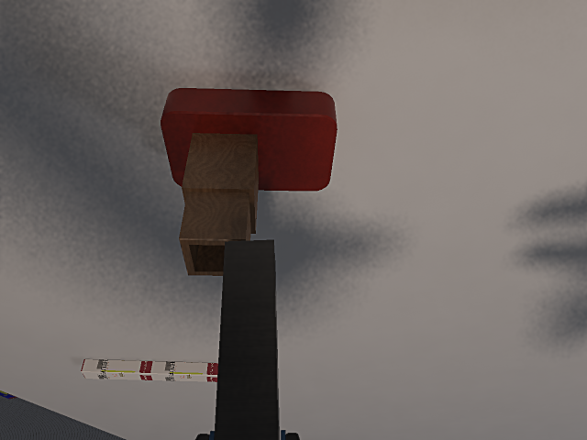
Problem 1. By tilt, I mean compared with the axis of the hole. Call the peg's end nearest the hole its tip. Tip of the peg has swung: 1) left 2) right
1

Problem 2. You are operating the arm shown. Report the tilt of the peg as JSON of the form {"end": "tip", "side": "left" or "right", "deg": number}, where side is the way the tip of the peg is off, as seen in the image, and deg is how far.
{"end": "tip", "side": "left", "deg": 2.3}

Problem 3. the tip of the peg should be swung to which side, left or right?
right

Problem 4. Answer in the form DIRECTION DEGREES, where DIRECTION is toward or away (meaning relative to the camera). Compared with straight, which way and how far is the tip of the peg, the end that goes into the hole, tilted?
toward 2.3

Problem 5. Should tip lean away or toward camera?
away

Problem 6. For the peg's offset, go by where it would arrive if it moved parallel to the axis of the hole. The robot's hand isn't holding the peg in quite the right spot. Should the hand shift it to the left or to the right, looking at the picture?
It should shift it to the left.

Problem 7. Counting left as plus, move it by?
12.6 mm

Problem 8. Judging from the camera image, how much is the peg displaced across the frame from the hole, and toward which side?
12.6 mm toward the right

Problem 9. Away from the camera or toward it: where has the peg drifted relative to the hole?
Toward it

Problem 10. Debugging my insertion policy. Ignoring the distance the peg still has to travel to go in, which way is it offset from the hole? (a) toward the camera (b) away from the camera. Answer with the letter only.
a

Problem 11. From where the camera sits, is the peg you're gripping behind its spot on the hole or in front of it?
In front
